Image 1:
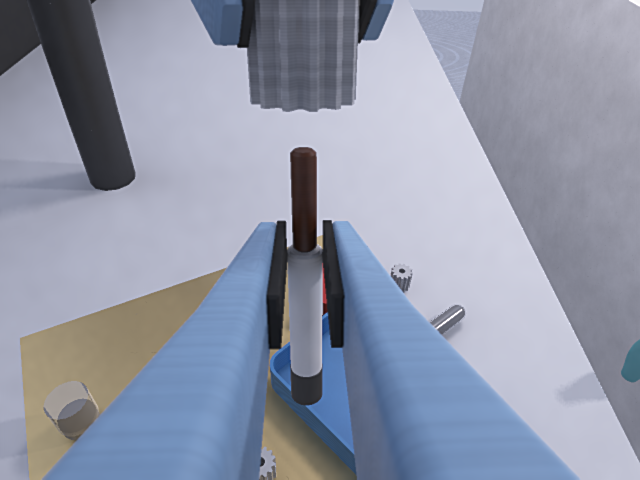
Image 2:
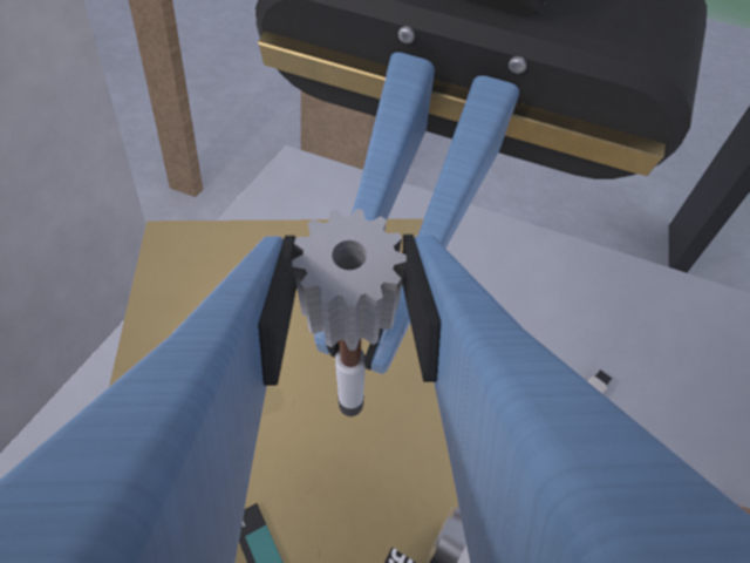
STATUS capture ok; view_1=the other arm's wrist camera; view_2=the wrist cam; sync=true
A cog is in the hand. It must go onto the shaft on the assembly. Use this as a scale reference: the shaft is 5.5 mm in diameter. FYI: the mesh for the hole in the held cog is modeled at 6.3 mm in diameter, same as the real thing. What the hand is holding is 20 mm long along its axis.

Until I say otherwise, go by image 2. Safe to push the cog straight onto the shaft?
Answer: Yes. It's lined up and straight, so guide it straight on.
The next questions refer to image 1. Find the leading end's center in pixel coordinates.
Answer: x=303, y=100
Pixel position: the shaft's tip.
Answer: x=303, y=149
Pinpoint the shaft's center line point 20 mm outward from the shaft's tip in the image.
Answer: x=301, y=44
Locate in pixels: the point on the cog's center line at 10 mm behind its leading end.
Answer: x=302, y=44
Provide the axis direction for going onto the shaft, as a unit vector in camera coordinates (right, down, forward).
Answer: [0.00, 0.89, 0.45]
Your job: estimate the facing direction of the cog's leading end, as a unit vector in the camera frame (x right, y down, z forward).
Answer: [-0.01, 0.89, 0.46]
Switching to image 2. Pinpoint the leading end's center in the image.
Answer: x=349, y=304
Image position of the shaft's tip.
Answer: x=350, y=323
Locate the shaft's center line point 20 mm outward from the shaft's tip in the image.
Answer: x=349, y=283
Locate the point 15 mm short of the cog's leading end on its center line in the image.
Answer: x=349, y=269
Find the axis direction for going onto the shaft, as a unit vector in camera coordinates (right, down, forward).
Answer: [-0.04, 0.49, 0.87]
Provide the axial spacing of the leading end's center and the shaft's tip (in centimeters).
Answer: 1.0
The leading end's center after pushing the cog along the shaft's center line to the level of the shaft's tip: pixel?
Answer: x=350, y=323
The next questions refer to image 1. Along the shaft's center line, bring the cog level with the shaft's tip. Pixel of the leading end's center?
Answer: x=303, y=149
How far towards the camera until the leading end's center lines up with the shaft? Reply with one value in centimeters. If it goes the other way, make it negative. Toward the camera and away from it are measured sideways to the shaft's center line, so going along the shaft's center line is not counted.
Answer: 0.0
